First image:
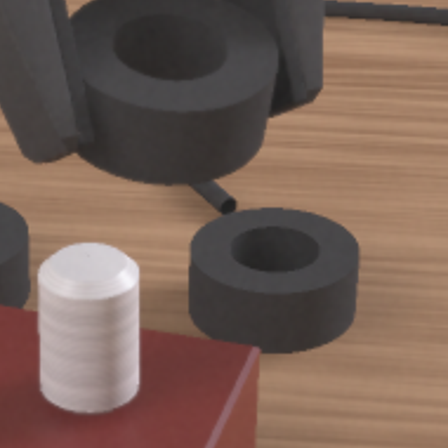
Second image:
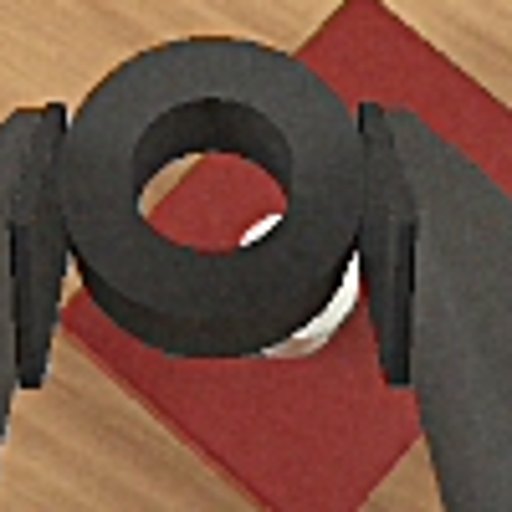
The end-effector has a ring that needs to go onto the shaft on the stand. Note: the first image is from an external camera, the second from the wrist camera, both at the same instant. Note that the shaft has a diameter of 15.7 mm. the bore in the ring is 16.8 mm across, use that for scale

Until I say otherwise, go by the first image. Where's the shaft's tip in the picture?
(88, 262)
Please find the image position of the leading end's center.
(159, 121)
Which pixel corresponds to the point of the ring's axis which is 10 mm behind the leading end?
(167, 65)
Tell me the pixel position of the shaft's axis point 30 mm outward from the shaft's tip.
(87, 84)
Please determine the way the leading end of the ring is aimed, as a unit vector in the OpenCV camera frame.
[-0.04, 0.70, 0.71]
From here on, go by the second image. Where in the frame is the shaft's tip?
(297, 271)
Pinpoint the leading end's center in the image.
(212, 221)
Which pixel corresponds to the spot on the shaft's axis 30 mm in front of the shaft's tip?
(320, 220)
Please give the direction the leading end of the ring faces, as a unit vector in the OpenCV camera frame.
[0.01, 0.39, 0.92]
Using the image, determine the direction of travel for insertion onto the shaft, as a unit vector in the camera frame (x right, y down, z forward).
[-0.02, 0.22, 0.98]
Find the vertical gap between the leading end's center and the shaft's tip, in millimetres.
22.2 mm
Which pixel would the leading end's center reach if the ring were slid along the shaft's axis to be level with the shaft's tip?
(207, 259)
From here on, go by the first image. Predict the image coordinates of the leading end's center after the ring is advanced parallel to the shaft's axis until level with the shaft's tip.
(157, 251)
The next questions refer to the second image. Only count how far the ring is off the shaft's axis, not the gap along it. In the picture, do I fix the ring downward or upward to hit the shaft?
Fix it downward in the picture.
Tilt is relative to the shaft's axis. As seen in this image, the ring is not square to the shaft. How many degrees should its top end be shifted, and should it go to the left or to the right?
2 degrees, to the right
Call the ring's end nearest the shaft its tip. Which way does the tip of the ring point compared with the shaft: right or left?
Right
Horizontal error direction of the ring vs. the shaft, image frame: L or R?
L
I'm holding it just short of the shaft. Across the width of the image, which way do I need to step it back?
To the right.
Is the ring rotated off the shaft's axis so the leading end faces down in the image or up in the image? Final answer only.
down
